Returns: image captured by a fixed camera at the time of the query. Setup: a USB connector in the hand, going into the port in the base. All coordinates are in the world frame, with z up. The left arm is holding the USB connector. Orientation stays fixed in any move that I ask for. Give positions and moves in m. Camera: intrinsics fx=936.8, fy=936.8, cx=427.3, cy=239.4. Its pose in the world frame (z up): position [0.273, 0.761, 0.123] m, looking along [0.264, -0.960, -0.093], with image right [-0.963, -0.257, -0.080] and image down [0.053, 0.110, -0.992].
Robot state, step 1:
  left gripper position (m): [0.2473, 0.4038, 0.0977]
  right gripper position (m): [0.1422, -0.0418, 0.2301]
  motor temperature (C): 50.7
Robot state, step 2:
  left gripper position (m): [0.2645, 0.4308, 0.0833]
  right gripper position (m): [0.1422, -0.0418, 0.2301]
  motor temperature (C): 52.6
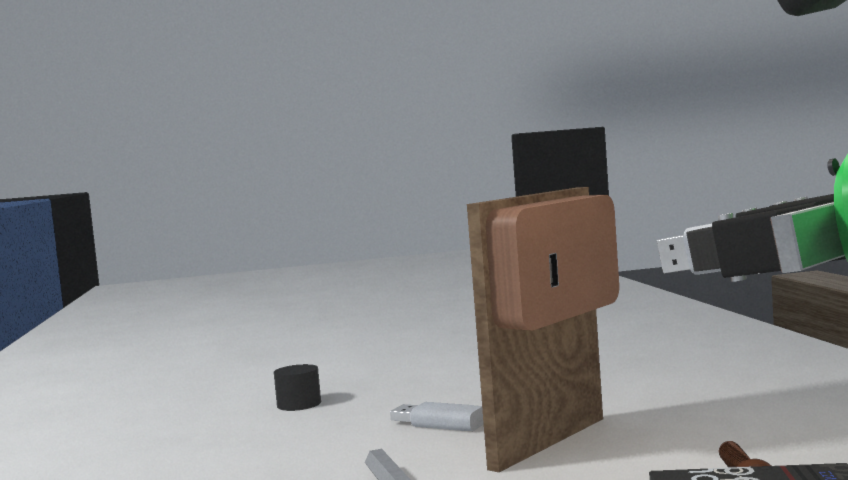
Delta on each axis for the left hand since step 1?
[0.0172, 0.0270, -0.0144]
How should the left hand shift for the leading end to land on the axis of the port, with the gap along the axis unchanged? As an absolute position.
[0.2667, 0.4353, 0.0780]
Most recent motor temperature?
52.6 C
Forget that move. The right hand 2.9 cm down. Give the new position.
[0.1422, -0.0418, 0.2011]
